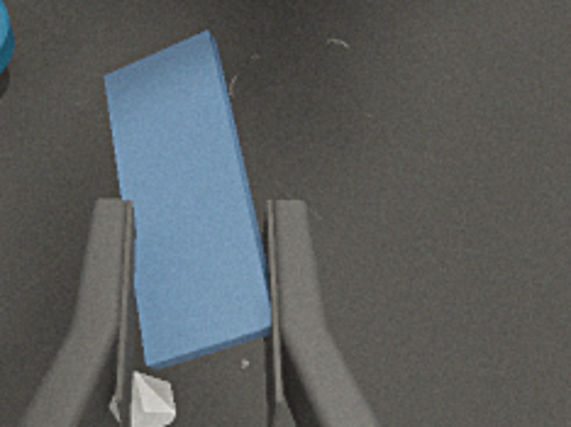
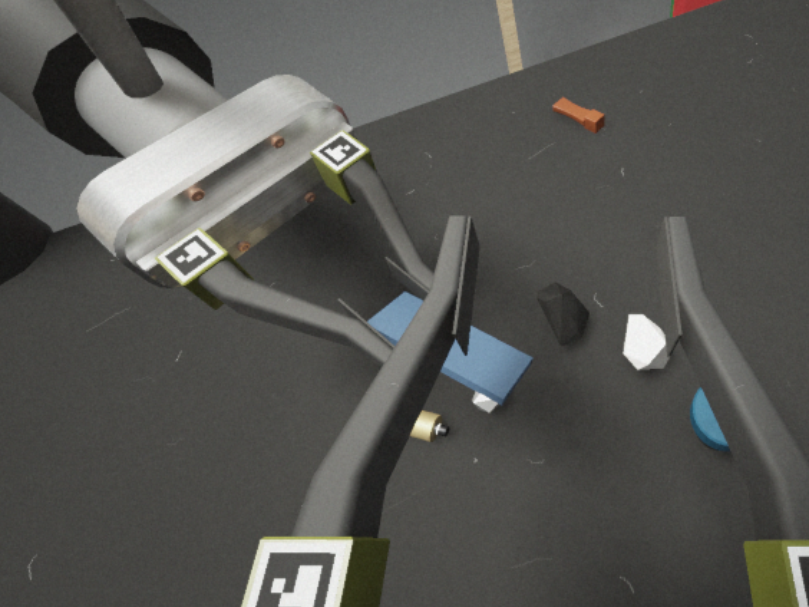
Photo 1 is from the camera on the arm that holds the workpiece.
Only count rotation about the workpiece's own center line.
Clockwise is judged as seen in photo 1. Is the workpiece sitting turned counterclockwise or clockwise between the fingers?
counterclockwise
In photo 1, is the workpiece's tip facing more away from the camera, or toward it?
away
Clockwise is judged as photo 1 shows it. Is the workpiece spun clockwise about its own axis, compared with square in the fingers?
no
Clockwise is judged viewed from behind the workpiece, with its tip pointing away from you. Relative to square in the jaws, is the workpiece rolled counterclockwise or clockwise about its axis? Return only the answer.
counterclockwise
